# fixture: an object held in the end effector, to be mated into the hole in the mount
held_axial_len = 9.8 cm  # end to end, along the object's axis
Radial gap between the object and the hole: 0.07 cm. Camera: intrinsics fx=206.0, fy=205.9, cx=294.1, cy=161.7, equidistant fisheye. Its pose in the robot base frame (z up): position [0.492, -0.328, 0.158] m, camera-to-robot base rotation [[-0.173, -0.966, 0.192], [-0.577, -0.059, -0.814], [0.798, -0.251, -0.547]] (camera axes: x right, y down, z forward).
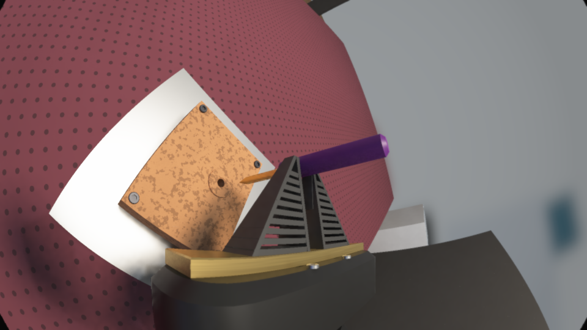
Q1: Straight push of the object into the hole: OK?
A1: No. Swing the object's tail end 3 deg toward the viewer, pivoting on its tip. Move the object 3.6 mm toward the top of the picture and 5.0 mm toward the viewer. Then slide it straight in.

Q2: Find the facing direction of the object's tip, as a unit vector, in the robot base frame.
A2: [0.02, 0.06, -1.00]

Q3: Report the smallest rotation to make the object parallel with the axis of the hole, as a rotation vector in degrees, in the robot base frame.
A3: [-3, 1, 0]

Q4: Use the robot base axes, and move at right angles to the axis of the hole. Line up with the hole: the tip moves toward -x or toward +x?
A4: +x

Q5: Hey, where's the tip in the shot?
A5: [239, 182]

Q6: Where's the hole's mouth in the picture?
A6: [221, 182]

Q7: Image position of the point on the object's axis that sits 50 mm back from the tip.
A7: [300, 167]

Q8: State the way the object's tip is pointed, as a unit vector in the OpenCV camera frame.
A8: [-0.83, 0.23, 0.50]

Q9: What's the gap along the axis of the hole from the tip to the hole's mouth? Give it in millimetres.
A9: 13.9 mm

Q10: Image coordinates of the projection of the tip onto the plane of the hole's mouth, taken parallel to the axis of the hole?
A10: [228, 185]

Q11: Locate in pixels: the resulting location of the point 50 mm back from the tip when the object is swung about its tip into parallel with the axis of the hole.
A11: [297, 165]

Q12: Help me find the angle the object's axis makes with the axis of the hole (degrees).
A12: 3 deg
